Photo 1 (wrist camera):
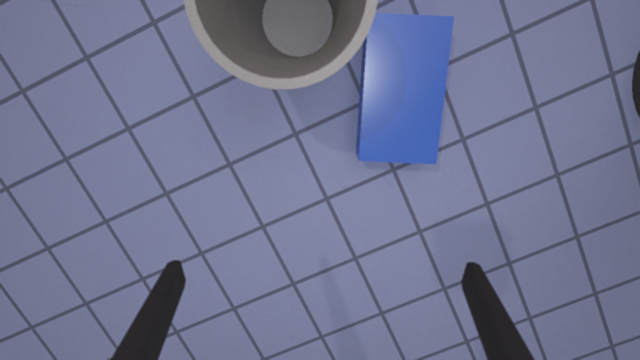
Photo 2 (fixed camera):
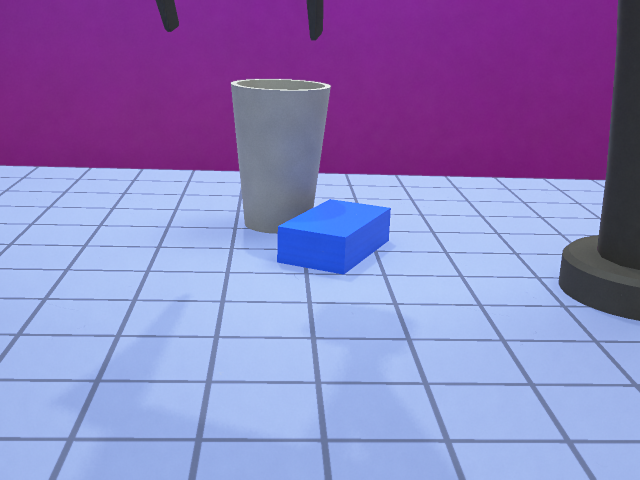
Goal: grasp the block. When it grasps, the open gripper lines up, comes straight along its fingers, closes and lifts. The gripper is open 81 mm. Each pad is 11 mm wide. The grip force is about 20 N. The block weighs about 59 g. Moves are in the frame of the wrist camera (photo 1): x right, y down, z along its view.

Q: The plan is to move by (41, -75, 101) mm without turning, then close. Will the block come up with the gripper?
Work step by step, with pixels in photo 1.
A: Open fingertips: (322, 89) and (473, 90)
Their height above the table: 8 mm
Way in: clear.
The fingers overlap it by 16 mm from their tips.
Width at the pads: 41 mm
Once gripped, the pads press on it head-on.
Weight: about 59 g
Center of mass: (400, 90)
The pads can hold that.
Answer: Yes
